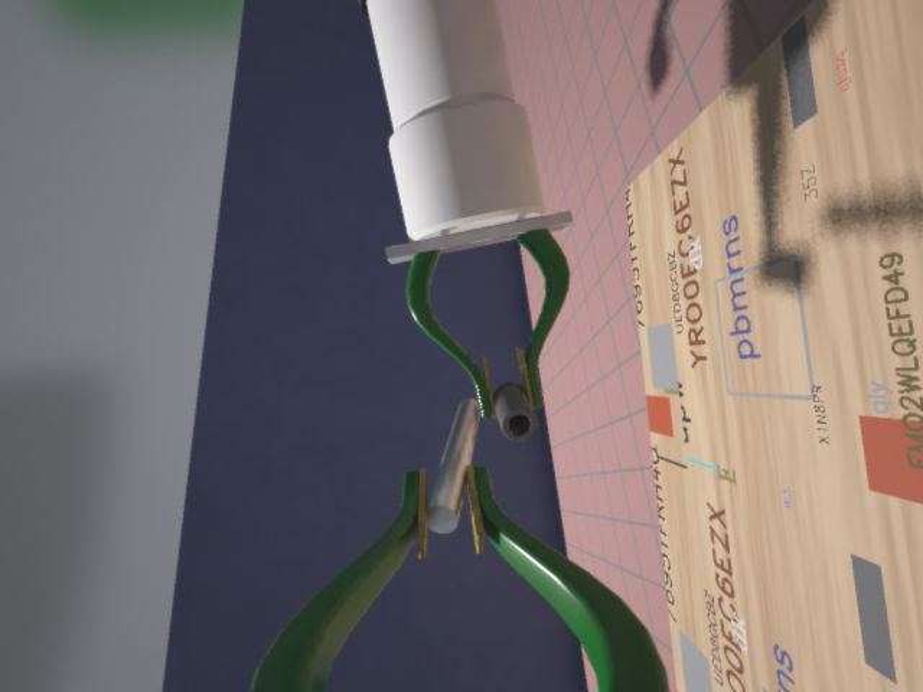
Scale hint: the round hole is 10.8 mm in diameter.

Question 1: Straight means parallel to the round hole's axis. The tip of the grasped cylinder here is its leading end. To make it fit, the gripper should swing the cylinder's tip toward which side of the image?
Left
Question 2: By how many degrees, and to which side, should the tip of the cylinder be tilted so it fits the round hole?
11.9° to the left
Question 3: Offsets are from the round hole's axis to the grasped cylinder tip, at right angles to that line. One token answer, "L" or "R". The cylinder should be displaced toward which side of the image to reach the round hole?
R
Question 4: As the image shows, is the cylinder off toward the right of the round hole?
No
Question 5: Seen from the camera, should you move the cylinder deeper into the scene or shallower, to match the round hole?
Deeper
